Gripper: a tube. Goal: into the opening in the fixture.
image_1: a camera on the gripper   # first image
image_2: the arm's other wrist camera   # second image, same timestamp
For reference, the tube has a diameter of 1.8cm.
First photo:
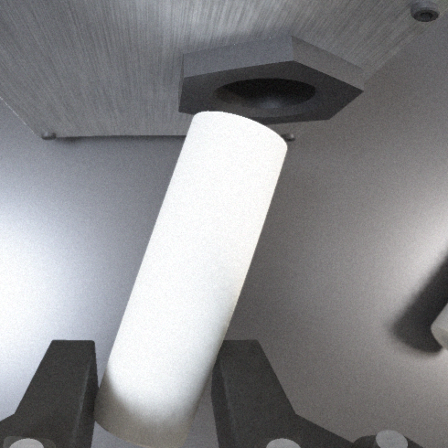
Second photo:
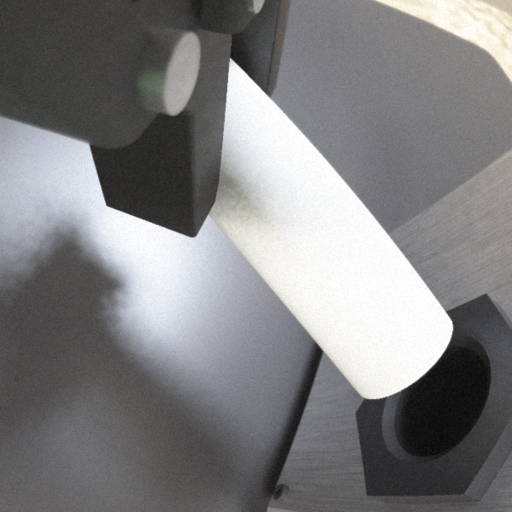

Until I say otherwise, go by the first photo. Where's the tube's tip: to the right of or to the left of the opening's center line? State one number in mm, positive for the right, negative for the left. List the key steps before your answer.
Leading end at (239, 134), opening at (266, 99)
Gap along the axis ≈ 6.4 mm
Pushed straight in, it lands at (238, 101)
Its miss has a component of 27.9 px to the left
Scale that way ≈ 5.42 px/mm
Offset = 27.9 / 5.42 = 5.1 mm
Final answer: -5.1

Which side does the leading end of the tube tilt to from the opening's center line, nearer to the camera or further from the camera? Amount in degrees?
further, 5°

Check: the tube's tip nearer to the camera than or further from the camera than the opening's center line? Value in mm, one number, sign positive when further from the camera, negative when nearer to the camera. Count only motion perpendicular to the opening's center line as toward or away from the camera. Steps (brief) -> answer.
The first photo: leading end at (239, 134), opening at (266, 99)
The second photo: leading end at (403, 355), opening at (433, 396)
Let g be the gap along the axis, d the offset away from the first photo's camera, and s the offset to the right in the first photo
s ≈ -5.1 mm
In the first photo it looks 6.3 mm out along the axis: 0.94 g + 0.34 d + 0.01 s = 6.3
In the second photo it looks -3.0 mm across the axis (down is positive): 0.72 d + 0.7 s = -3.0
Solving: g = 6.5 mm, d = 0.8 mm
Final answer: 0.8

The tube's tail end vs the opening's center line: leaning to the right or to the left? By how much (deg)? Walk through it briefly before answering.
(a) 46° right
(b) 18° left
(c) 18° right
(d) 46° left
Leading end at (239, 134)
50 mm back along its center line: (149, 395)
If it were straight, that would be at (238, 407)
The difference has a component of 86.3 px to the left
At about 5.45 px/mm, that's 86.3 / 5.45 = 15.8 mm
Its tail end leans asin(15.8 / 50) = 18° that way, so its leading end points to the right
Final answer: b
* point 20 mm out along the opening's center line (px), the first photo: (270, 207)
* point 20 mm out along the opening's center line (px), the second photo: (343, 339)
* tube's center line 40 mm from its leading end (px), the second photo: (236, 153)
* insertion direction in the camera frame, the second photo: [0.83, 0.55, 0.05]
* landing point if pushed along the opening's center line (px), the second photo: (428, 371)

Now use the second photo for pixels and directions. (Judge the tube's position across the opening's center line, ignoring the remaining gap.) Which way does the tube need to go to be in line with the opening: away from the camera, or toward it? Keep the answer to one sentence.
It needs to go toward the camera.

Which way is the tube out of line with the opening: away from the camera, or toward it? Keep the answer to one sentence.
It is out of line away from the camera.
